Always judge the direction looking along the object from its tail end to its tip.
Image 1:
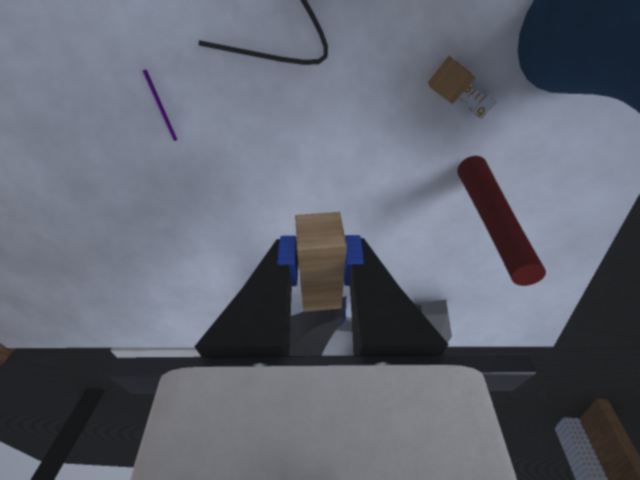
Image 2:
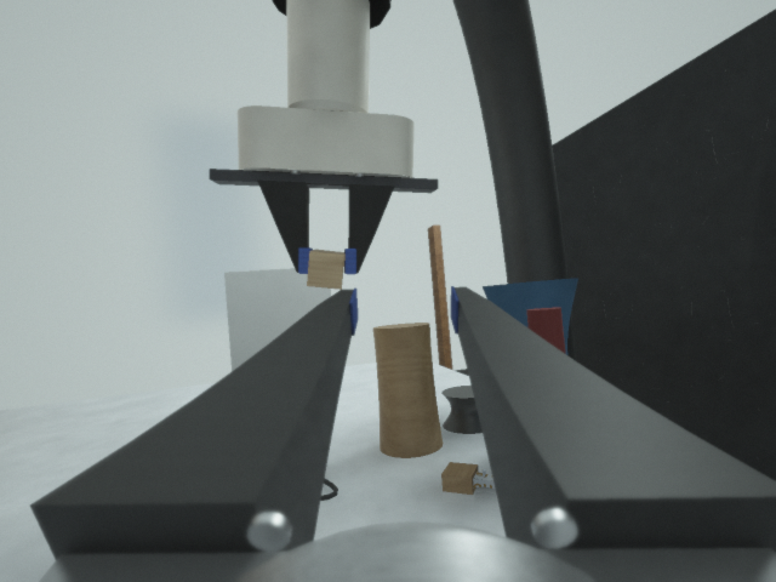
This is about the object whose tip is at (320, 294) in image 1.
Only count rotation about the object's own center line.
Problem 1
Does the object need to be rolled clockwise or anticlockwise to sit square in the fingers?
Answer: Clockwise
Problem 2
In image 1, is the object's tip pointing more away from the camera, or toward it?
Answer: Away
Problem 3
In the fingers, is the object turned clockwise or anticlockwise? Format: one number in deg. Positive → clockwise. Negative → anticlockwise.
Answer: -5.2
